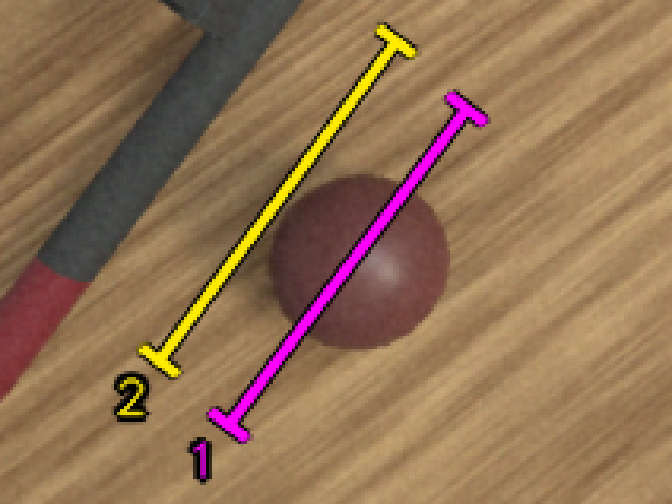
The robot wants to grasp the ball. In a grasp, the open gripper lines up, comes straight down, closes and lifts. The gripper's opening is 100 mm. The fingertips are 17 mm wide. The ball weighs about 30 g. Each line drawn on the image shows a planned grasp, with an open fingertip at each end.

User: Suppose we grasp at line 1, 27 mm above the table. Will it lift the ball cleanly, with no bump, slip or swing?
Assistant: Yes
